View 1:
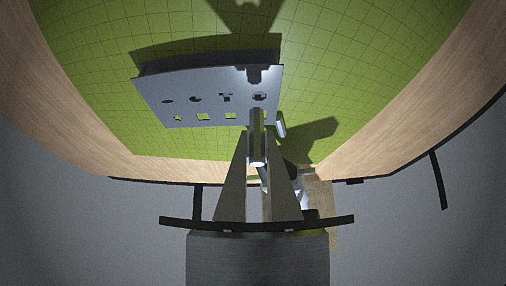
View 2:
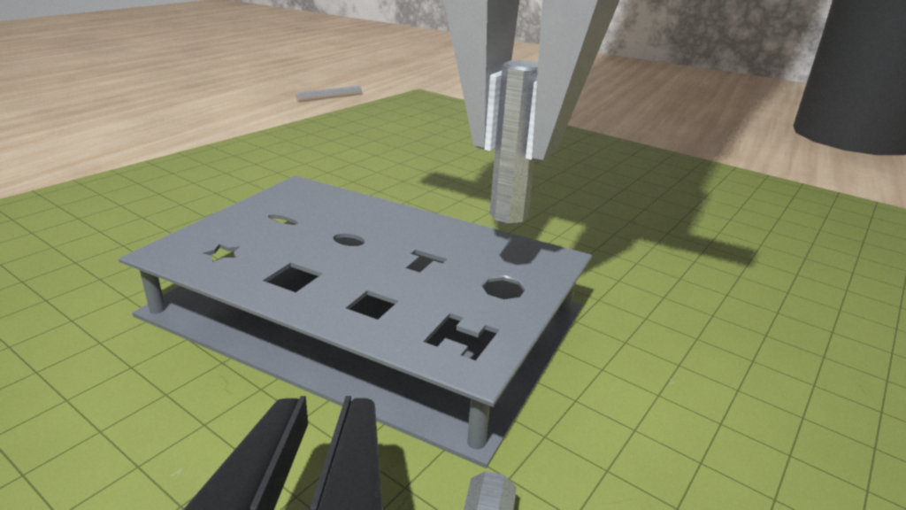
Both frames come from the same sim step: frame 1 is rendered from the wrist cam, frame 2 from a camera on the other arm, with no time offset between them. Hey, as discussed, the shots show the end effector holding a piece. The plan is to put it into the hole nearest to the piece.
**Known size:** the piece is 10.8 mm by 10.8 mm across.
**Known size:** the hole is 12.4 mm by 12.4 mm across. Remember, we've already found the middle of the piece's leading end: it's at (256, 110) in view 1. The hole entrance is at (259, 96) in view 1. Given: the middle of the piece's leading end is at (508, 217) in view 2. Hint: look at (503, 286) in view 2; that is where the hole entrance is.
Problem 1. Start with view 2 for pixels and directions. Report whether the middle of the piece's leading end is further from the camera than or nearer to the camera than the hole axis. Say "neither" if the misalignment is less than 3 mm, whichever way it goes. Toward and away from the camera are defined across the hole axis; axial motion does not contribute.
Further
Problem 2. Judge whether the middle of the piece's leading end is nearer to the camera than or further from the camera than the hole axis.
Further
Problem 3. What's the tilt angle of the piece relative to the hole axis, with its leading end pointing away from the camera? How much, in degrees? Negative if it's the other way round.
-1
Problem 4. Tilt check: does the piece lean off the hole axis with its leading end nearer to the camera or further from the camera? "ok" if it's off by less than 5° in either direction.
ok
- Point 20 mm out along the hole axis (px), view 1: (260, 114)
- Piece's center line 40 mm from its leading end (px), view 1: (257, 157)
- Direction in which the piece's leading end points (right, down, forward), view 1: [0.00, -0.88, 0.47]
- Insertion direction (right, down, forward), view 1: [-0.01, -0.89, 0.45]
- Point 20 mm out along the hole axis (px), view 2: (510, 229)
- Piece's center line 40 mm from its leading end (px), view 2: (522, 83)
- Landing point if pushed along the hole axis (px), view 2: (502, 275)
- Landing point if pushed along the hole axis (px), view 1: (255, 91)
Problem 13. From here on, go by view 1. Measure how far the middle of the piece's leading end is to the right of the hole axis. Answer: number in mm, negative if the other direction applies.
-2.8
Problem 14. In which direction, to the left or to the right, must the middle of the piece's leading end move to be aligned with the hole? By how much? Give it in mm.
Right, 2.8 mm
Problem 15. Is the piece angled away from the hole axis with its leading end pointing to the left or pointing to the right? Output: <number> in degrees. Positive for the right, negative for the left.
1
